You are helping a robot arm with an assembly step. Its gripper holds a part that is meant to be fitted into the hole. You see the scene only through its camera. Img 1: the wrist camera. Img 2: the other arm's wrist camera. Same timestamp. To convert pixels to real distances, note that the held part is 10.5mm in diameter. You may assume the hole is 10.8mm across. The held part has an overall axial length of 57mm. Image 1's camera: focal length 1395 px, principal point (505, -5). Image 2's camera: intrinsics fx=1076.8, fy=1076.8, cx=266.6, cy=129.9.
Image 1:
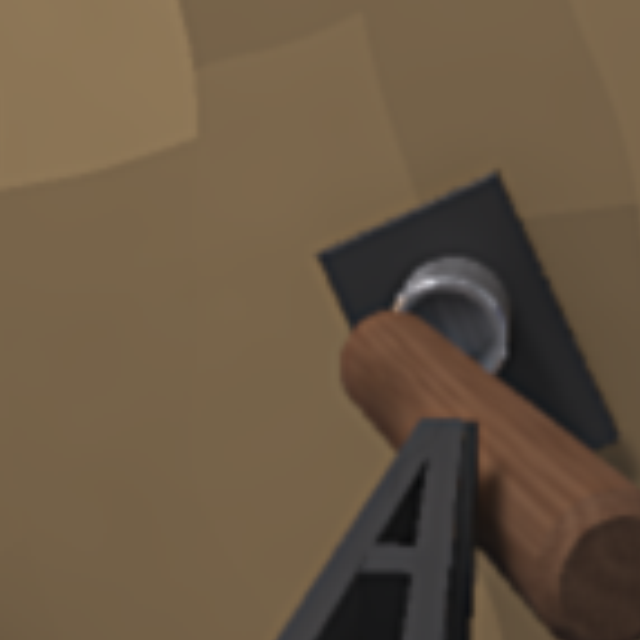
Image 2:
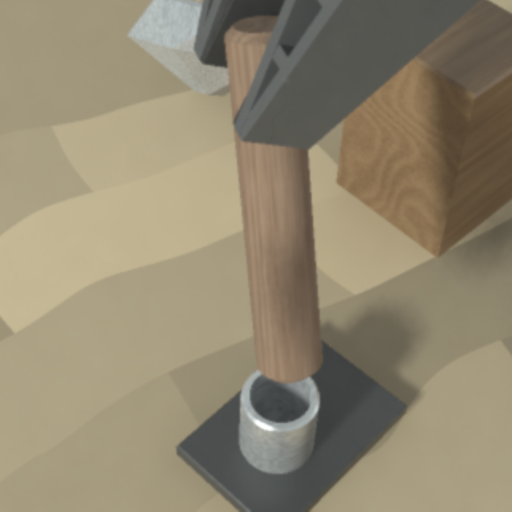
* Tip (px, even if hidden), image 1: (387, 359)
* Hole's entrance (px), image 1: (446, 338)
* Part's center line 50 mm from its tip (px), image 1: (574, 538)
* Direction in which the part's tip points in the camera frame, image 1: [-0.33, 0.00, 0.94]
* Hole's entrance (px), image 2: (280, 395)
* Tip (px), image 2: (290, 367)
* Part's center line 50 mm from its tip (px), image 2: (265, 72)
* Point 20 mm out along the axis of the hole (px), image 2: (287, 324)
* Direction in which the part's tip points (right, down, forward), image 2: [0.08, 0.92, 0.39]
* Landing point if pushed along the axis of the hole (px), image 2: (284, 421)
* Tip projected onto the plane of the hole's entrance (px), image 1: (402, 326)
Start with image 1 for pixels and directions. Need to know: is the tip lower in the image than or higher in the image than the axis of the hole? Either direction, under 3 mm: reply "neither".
neither
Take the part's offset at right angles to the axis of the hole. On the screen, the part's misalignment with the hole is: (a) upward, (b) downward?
(a) upward
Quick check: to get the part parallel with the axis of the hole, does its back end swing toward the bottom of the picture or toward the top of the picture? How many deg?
Up, 1 degree
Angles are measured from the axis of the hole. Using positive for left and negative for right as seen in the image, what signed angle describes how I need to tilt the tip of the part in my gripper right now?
-21°
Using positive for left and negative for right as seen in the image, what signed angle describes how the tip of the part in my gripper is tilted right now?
21°
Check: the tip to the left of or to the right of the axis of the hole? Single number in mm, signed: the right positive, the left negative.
-5.0
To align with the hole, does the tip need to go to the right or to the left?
Right
